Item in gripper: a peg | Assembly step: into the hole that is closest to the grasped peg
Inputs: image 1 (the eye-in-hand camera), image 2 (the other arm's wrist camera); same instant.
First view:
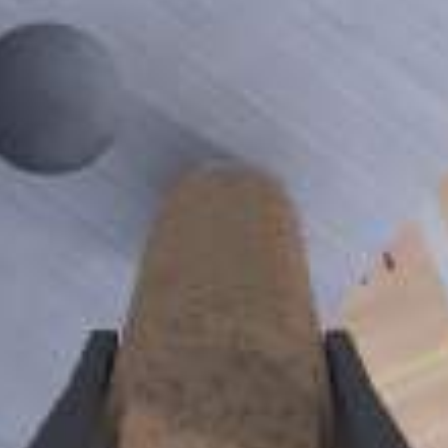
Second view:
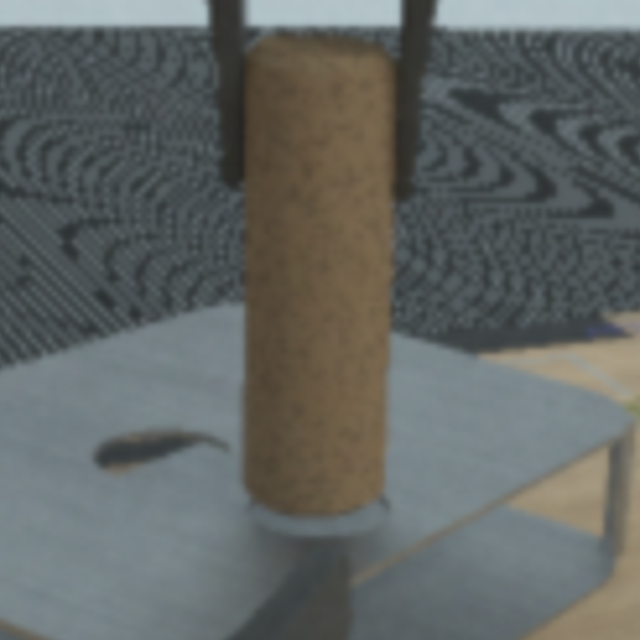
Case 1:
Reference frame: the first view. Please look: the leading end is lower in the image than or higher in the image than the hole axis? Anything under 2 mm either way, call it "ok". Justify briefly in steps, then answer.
Leading end at x=226, y=237, hole at x=231, y=234
Gap along the axis ≈ 2.4 mm
Pushed straight in, it lands at x=226, y=234
Its miss has a component of 0.3 px toward the top of the picture
Scale that way ≈ 6.21 px/mm
Offset = 0.3 / 6.21 = 0.0 mm
Answer: ok
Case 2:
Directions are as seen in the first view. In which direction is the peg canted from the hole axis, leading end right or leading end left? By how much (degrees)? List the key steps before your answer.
Leading end at x=226, y=237
50 mm back along its center line: x=222, y=345
If it were straight, that would be at x=226, y=344
The difference has a component of 4.8 px left
At about 8.5 px/mm, that's 4.8 / 8.5 = 0.6 mm
Its tail end leans asin(0.6 / 50) = 1° that way, so its leading end points right
Answer: 1° right
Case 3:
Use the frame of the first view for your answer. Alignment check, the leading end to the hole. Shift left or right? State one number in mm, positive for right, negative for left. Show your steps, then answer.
Leading end at x=226, y=237, hole at x=231, y=234
Gap along the axis ≈ 2.4 mm
Pushed straight in, it lands at x=226, y=234
Its miss has a component of 5.8 px left
Scale that way ≈ 6.41 px/mm
Offset = 5.8 / 6.41 = 0.9 mm
Answer: +0.9
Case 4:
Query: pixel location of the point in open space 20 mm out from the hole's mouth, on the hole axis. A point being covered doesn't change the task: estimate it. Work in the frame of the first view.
x=232, y=269
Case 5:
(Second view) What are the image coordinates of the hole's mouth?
x=319, y=507
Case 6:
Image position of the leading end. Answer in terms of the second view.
x=314, y=494
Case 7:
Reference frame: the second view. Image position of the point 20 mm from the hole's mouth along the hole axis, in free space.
x=323, y=398
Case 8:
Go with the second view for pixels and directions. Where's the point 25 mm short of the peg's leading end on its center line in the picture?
x=317, y=357
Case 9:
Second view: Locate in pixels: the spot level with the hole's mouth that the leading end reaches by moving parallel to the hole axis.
x=314, y=507
